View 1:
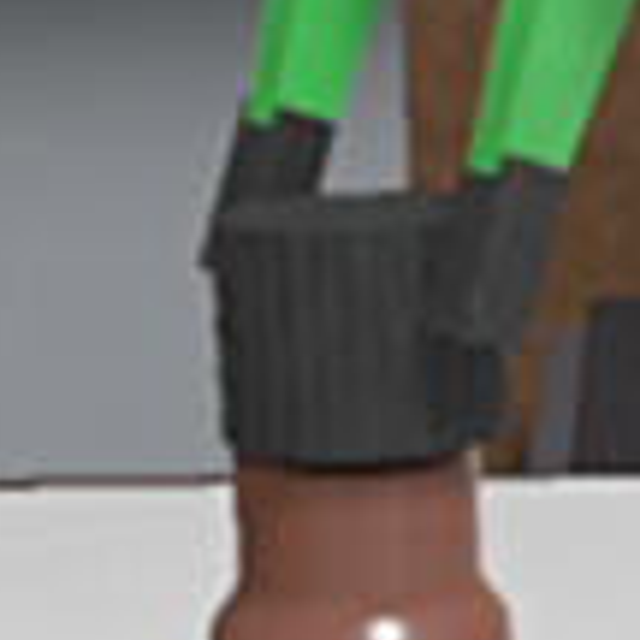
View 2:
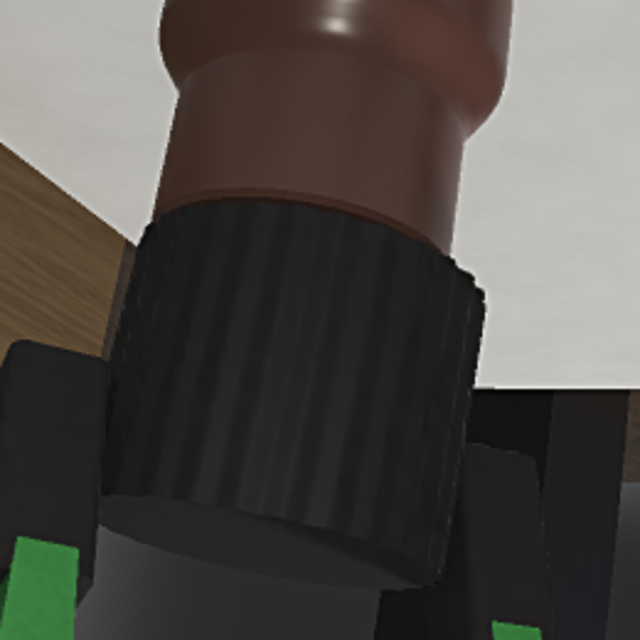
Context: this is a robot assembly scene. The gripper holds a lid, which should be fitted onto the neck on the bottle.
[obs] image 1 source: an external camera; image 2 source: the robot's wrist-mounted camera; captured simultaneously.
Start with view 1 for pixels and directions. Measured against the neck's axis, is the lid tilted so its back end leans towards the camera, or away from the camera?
Away
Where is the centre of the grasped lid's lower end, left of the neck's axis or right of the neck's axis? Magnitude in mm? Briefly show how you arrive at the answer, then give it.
Leading end at x=366, y=432, neck at x=355, y=447
Gap along the axis ≈ 2.0 mm
Pushed straight on, it lands at x=367, y=448
Its miss has a component of 11.9 px right
Scale that way ≈ 8.37 px/mm
Offset = 11.9 / 8.37 = 1.4 mm
Answer: Right, 1.4 mm
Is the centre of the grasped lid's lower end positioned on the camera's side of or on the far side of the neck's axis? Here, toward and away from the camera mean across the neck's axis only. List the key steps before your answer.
View 1: leading end at x=366, y=432, neck at x=355, y=447
View 2: leading end at x=311, y=280, neck at x=297, y=258
Let g be the gap along the axis, d the offset away from view 1's camera, and s the offset to the right in view 1
s ≈ 1.4 mm
In view 1 it looks 1.7 mm out along the axis: 0.98 g + 0.22 d = 1.7
In view 2 it looks 1.7 mm across the axis (right is positive): -0.56 d + 0.83 s = 1.7
Solving: g = 2.0 mm, d = -1.0 mm
Answer: Camera's side
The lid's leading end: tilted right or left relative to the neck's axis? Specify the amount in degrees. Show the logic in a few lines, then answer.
Leading end at x=366, y=432
20 mm back along its center line: x=357, y=268
If it were straight, that would be at x=361, y=269
The difference has a component of 3.6 px left
At about 8.44 px/mm, that's 3.6 / 8.44 = 0.4 mm
Its back end leans asin(0.4 / 20) = 1° that way, so its leading end points right
Answer: Right, 1°
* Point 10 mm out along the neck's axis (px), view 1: x=352, y=366
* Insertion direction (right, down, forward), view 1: [0.01, 0.98, 0.19]
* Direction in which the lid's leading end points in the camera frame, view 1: [0.04, 0.99, 0.17]
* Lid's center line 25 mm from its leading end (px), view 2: x=260, y=527
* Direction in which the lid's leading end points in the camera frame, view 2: [0.20, -0.91, 0.38]
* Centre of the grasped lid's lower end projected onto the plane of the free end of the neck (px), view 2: x=314, y=261
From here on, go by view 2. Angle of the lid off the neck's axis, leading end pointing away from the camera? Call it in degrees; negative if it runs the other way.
1
